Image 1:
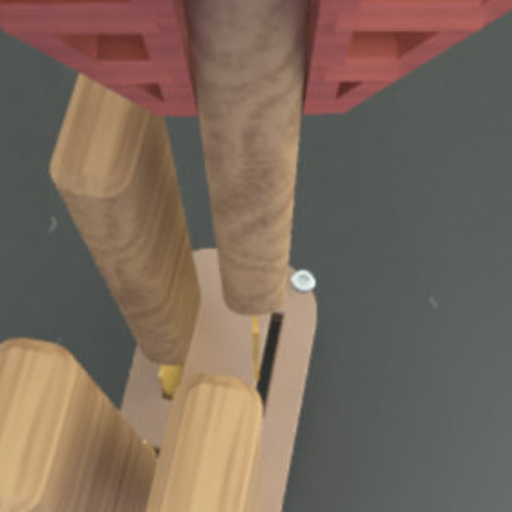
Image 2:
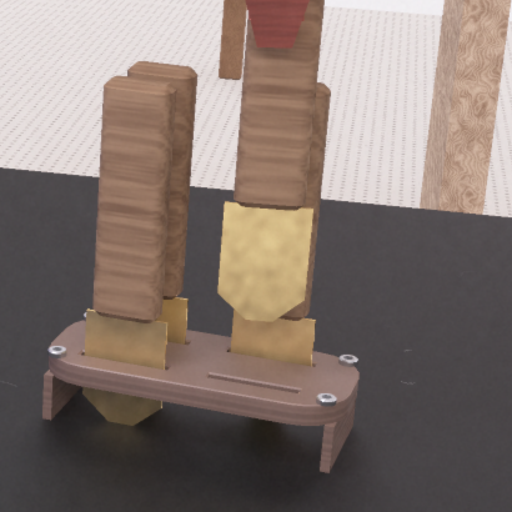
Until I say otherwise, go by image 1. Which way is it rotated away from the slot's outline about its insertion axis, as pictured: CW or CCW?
CCW
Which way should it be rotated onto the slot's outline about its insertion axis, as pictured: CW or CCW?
CW
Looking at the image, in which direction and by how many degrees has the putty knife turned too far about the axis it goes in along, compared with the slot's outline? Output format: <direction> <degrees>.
counterclockwise 13
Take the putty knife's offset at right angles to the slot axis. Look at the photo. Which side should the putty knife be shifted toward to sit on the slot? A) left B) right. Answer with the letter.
B
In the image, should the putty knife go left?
No
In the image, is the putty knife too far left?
Yes
